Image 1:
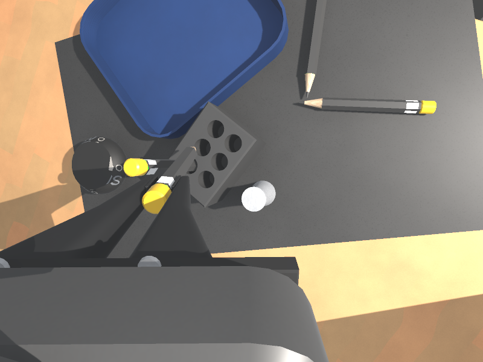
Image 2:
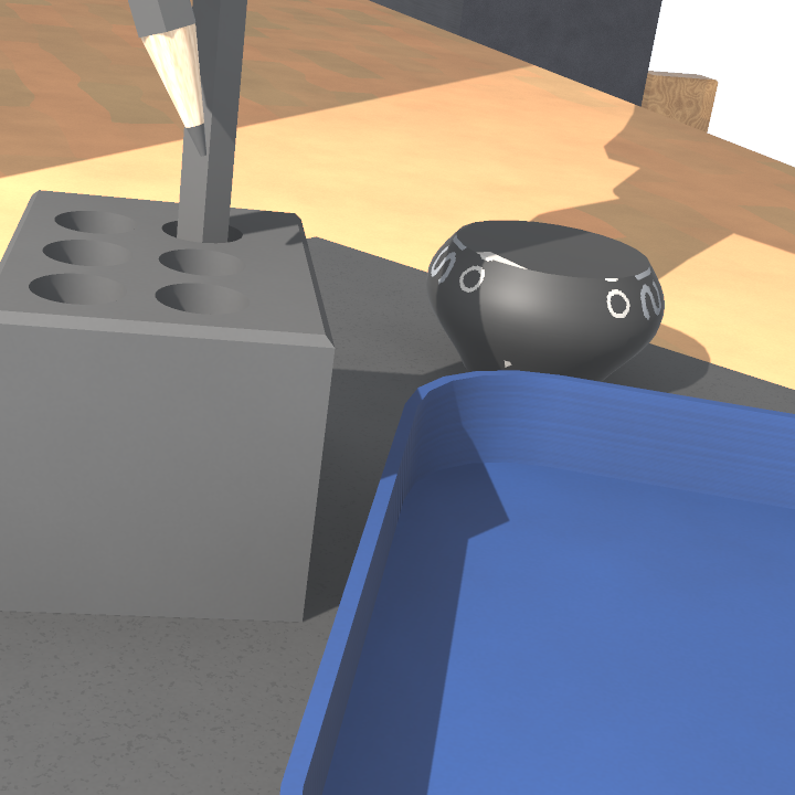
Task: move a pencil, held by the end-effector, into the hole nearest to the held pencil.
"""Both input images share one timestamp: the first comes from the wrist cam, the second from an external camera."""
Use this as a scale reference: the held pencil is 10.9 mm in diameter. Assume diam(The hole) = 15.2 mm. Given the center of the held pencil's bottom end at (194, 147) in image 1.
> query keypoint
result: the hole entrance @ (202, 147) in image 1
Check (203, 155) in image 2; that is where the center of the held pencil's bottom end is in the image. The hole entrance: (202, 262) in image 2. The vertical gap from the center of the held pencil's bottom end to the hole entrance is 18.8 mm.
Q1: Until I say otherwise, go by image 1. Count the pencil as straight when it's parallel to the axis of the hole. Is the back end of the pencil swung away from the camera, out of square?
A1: No
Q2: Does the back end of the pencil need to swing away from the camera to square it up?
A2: Yes
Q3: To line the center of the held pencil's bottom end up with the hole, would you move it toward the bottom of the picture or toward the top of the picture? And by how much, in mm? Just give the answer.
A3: up, 1 mm
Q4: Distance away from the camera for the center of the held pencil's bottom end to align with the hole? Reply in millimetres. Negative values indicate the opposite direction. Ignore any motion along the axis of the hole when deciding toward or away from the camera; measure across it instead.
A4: 1
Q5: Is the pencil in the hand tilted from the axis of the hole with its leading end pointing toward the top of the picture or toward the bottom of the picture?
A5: up
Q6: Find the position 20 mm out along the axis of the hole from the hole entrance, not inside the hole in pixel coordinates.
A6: (192, 146)
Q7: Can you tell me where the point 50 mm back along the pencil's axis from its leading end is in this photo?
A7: (182, 163)
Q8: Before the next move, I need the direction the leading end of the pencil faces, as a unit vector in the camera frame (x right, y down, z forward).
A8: [0.00, -0.32, 0.95]
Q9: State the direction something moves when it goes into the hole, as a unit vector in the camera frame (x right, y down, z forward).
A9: [0.24, -0.07, 0.97]
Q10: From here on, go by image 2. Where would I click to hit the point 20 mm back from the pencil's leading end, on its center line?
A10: (169, 37)
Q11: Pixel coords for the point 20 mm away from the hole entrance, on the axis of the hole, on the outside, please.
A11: (211, 149)
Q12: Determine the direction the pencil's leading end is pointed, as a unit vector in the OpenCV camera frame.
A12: [0.23, 0.90, 0.37]
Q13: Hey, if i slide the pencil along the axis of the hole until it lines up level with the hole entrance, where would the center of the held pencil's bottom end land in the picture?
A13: (195, 261)
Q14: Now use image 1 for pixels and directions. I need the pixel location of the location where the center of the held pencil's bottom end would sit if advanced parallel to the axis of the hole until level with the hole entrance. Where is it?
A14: (203, 148)
